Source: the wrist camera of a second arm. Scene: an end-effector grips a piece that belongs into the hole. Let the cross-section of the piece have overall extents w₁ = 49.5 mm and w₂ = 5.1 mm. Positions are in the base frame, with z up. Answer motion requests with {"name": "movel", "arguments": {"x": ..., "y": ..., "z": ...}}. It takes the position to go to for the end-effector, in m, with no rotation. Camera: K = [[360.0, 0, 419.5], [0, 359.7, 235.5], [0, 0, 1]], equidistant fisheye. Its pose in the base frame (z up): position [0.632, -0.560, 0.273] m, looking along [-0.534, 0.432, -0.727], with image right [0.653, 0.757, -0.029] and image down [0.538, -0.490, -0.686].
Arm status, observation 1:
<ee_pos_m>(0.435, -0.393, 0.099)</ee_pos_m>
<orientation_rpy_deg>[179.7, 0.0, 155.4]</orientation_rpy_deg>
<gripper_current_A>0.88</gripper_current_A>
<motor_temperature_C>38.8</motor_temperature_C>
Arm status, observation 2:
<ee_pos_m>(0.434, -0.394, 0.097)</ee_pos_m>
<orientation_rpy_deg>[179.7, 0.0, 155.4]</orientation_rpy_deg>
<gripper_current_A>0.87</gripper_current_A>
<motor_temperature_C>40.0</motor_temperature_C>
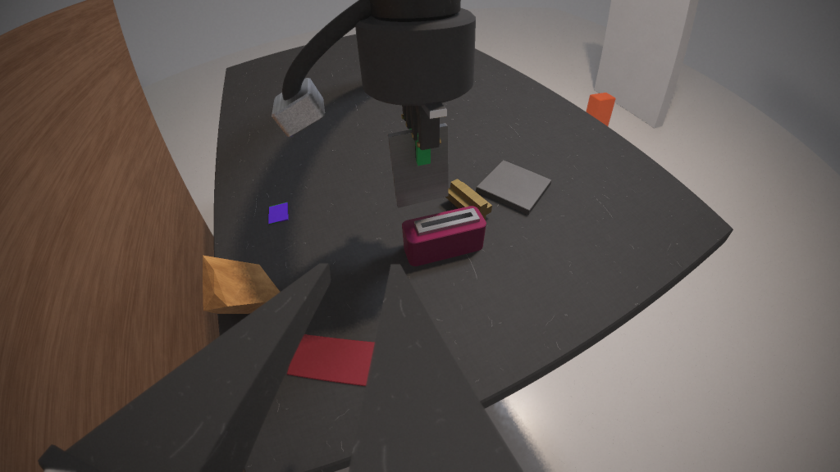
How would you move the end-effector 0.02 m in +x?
{"name": "movel", "arguments": {"x": 0.454, "y": -0.394, "z": 0.097}}
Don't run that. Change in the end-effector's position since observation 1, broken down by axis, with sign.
(-0.001, -0.001, -0.002)
